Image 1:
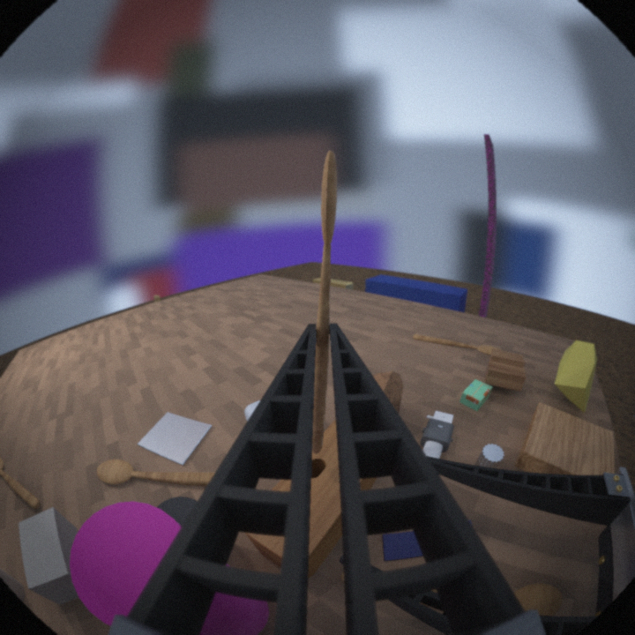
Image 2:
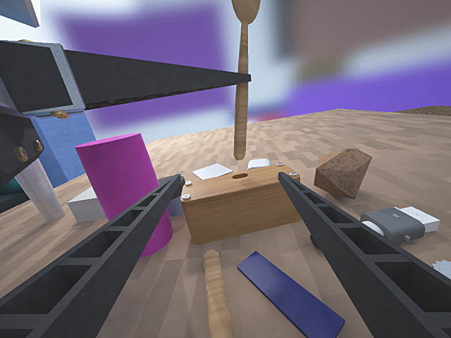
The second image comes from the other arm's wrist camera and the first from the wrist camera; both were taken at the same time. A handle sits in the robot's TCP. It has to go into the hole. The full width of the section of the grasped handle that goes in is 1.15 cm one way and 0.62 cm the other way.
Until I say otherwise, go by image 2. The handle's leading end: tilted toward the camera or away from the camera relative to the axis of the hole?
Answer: Toward
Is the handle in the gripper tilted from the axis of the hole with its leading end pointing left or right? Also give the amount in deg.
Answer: Left, 10°
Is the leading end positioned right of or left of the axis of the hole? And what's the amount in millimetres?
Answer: Right, 2 mm
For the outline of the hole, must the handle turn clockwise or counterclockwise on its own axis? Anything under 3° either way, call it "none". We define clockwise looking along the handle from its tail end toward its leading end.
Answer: Clockwise
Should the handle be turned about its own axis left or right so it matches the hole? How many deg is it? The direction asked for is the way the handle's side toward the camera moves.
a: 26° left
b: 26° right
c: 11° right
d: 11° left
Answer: a
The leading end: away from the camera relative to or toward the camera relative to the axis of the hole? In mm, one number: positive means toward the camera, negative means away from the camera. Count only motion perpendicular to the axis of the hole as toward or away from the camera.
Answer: 0
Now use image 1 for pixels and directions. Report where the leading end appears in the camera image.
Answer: (316, 449)
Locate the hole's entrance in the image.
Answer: (315, 468)
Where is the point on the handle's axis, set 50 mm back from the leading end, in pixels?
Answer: (321, 361)
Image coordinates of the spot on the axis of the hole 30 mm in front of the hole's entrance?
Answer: (311, 432)
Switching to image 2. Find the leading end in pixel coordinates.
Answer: (239, 159)
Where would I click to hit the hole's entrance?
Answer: (240, 176)
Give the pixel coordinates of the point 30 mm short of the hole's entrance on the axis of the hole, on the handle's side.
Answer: (235, 144)
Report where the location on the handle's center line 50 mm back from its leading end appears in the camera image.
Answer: (241, 98)
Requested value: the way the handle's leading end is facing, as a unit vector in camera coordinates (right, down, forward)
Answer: [-0.01, 0.95, 0.31]
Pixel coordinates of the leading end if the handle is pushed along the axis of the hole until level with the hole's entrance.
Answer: (241, 175)
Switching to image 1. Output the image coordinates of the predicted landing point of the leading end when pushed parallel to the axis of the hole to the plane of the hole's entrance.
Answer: (317, 466)
